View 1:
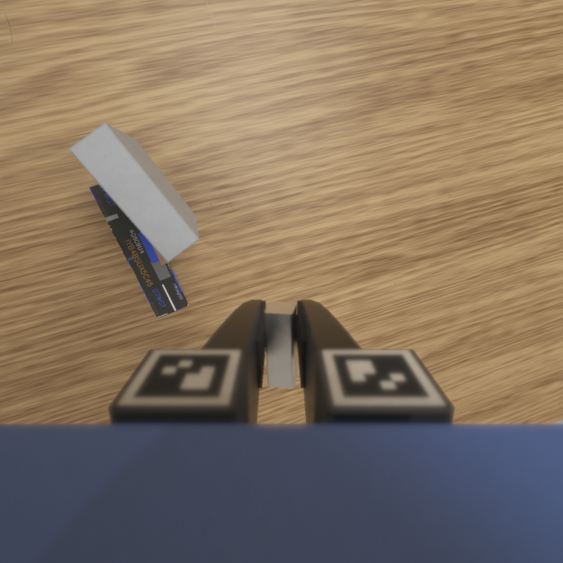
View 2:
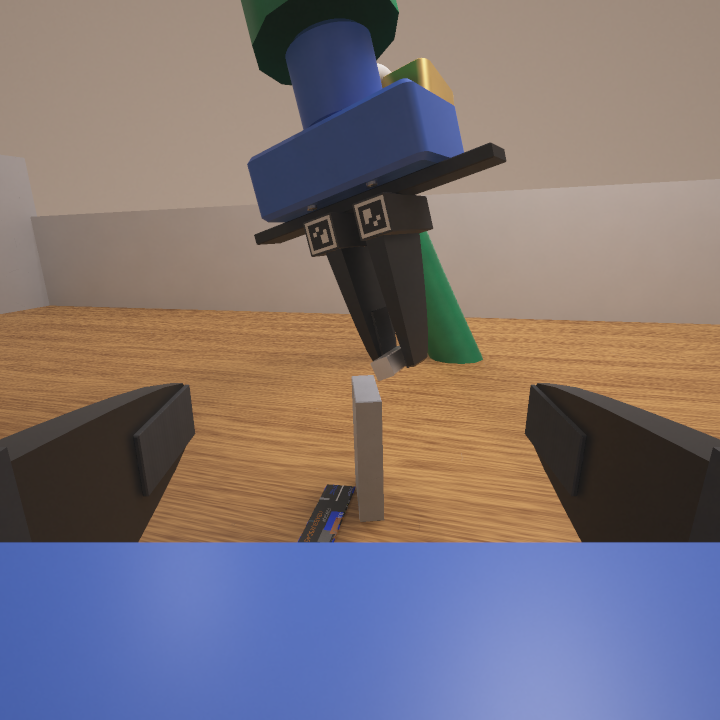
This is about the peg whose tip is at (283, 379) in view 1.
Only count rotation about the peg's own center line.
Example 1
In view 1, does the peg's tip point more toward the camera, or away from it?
away
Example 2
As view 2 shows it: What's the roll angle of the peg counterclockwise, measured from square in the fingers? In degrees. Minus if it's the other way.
12
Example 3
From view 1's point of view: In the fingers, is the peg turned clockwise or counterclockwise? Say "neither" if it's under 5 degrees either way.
clockwise
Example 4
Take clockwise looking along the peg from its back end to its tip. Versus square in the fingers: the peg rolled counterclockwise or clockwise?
clockwise
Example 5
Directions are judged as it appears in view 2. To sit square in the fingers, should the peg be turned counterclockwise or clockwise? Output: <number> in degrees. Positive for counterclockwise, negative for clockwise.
-12
